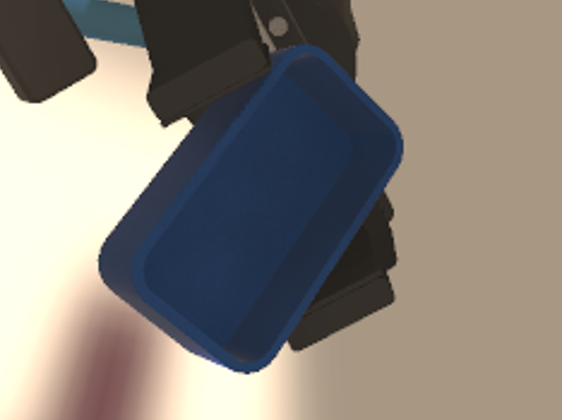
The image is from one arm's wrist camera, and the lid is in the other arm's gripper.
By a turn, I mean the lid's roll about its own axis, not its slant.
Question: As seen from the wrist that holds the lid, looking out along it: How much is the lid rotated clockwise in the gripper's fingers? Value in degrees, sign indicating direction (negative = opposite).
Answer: 18.4
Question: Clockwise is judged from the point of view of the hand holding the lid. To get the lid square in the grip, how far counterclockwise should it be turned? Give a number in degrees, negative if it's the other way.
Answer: 18.4
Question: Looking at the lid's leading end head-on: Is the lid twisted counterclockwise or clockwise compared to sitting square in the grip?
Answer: Counterclockwise
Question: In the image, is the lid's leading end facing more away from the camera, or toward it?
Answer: Toward
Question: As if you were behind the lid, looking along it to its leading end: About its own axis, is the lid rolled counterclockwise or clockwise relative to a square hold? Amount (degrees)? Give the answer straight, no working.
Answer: 18.4 degrees clockwise
